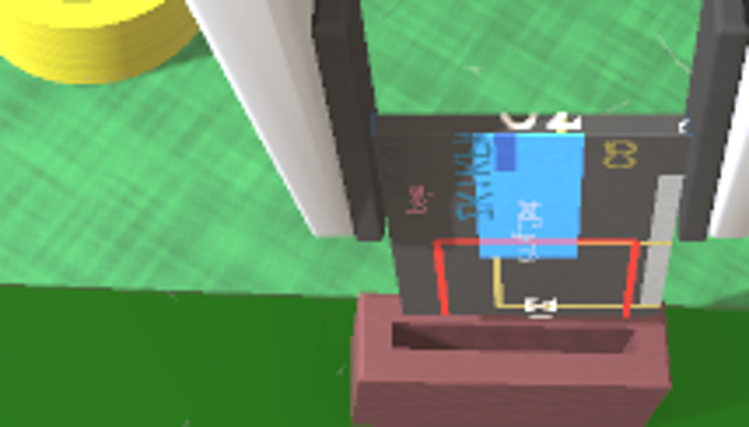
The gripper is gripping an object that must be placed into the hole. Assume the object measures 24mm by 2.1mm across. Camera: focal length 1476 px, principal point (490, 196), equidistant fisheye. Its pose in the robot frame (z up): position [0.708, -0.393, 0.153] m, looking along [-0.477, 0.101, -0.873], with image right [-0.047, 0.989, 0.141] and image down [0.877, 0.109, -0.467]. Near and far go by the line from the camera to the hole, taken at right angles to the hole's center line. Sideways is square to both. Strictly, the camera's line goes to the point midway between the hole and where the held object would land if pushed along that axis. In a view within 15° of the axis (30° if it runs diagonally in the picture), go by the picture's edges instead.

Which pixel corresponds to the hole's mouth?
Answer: (516, 338)

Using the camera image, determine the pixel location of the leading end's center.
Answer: (530, 306)

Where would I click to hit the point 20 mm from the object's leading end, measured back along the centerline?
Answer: (531, 201)

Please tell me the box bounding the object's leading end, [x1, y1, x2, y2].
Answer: [403, 296, 658, 316]

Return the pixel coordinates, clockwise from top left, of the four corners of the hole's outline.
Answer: (392, 322), (636, 328), (638, 353), (392, 348)

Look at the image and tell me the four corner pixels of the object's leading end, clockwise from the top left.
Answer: (404, 296), (657, 296), (658, 316), (403, 316)

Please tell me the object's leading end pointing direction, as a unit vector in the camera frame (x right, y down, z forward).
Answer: [0.02, 0.50, 0.87]

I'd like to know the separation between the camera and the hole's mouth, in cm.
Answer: 14.7 cm

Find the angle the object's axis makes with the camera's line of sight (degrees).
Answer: 25

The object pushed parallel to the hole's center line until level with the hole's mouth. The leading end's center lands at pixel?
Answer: (517, 339)

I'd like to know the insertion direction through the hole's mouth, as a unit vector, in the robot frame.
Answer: [0.00, 0.00, -1.00]

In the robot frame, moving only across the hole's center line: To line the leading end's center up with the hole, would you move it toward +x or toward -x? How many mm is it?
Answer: 0 mm

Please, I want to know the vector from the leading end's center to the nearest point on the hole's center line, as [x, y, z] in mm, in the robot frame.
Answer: [-0.1, 0.0, 0.0]

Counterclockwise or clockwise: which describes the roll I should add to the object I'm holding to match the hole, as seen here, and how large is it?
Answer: Counterclockwise, 3°.
